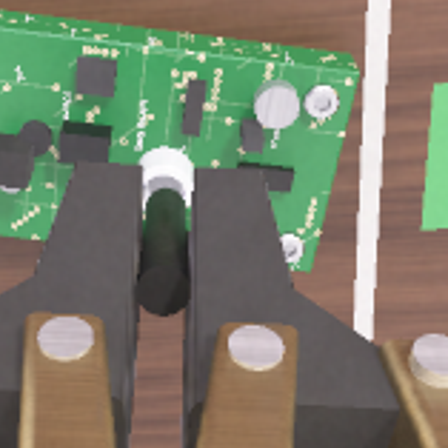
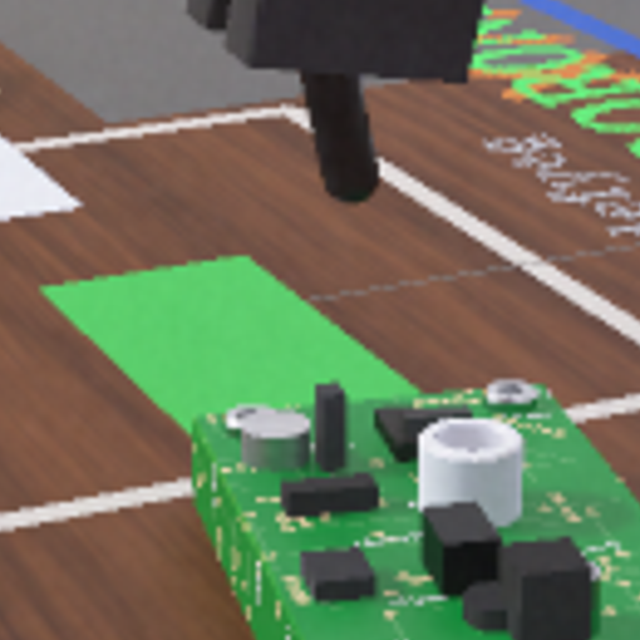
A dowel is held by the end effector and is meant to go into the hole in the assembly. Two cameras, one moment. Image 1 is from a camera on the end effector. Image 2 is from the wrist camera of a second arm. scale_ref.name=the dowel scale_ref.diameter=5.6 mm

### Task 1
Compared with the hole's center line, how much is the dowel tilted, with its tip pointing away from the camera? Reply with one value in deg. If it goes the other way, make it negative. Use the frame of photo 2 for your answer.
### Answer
3
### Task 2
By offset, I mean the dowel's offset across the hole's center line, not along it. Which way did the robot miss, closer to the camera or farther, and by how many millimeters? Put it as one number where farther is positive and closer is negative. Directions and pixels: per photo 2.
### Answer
-3 mm
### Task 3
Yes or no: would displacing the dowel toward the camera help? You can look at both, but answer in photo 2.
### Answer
No
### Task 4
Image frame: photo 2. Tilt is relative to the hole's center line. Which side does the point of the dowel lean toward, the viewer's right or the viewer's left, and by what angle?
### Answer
The viewer's right, 11°
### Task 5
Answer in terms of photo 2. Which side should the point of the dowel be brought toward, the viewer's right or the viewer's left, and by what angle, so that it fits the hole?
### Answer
The viewer's left, 11°
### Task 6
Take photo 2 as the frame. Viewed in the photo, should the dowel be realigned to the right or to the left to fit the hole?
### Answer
Right
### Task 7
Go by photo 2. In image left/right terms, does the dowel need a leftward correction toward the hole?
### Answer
No
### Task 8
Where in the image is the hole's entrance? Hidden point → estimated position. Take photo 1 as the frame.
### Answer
(163, 193)
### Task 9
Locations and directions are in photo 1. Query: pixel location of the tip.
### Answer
(165, 202)
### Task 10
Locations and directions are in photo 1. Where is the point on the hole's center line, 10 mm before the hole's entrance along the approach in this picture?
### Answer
(161, 221)
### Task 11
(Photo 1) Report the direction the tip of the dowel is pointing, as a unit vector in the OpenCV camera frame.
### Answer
[0.02, -0.32, 0.95]
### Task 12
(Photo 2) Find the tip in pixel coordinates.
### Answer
(356, 201)
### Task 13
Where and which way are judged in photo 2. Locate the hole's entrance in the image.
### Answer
(471, 436)
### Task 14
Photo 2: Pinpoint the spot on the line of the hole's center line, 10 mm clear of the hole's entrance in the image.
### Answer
(472, 342)
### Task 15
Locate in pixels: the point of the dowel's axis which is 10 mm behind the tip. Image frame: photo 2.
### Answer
(336, 104)
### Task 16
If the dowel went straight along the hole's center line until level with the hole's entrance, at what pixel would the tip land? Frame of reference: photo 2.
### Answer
(357, 449)
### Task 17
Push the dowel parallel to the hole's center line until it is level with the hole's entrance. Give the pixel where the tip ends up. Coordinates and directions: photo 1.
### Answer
(169, 129)
